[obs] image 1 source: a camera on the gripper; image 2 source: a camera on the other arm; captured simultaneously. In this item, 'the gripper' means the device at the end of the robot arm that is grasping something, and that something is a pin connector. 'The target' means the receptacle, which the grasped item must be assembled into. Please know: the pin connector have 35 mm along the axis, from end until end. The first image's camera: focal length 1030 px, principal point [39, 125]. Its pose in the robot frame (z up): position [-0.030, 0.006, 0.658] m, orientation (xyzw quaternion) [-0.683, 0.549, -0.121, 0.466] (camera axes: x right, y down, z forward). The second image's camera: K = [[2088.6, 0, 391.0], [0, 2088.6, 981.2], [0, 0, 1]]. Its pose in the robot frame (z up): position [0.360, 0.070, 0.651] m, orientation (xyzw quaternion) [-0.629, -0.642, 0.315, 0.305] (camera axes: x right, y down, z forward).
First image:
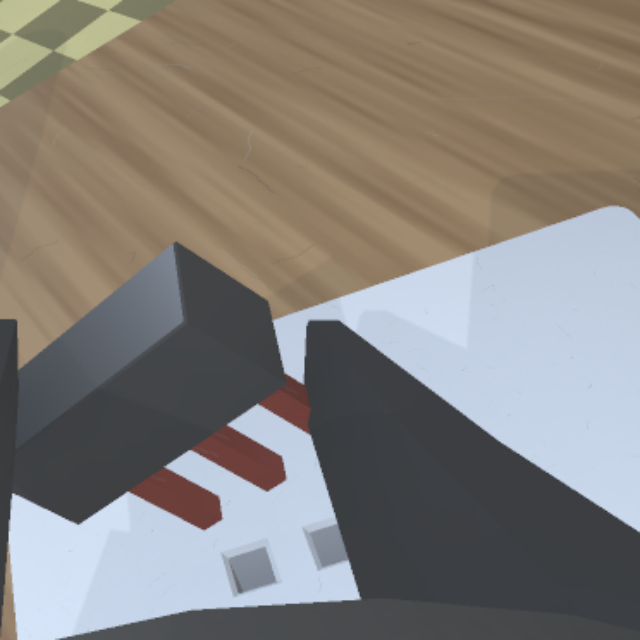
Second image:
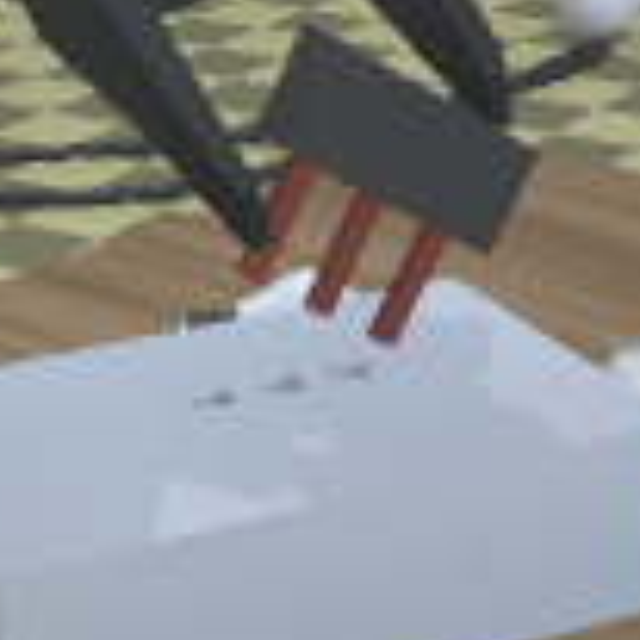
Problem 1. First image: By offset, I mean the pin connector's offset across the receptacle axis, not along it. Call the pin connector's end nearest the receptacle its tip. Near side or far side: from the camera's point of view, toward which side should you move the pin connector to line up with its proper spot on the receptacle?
Near side
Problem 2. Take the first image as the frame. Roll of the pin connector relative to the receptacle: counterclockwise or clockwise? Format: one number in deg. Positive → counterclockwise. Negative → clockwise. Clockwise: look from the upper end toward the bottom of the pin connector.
-7.9
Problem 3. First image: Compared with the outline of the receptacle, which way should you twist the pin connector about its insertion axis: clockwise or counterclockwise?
Twist it counterclockwise.
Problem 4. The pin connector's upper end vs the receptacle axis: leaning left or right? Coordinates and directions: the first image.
left
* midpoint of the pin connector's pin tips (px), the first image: [274, 474]
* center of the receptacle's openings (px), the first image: [333, 540]
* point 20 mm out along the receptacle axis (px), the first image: [303, 453]
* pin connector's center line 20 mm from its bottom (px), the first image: [166, 413]
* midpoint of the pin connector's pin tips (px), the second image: [315, 310]
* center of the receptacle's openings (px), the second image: [280, 383]
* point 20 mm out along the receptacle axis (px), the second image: [275, 255]
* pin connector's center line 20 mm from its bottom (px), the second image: [376, 186]
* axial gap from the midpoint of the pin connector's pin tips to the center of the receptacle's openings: 12 mm
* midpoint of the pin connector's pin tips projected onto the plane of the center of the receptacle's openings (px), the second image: [317, 387]
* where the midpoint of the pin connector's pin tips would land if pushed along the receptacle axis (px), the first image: [293, 524]
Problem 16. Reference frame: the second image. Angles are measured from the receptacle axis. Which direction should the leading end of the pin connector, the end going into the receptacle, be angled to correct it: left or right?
right
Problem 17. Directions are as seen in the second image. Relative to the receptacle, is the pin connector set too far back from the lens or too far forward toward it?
Too far forward toward the lens, 2 mm.
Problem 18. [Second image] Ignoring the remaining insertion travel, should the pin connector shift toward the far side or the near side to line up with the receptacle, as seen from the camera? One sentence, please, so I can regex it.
It should shift toward the far side.
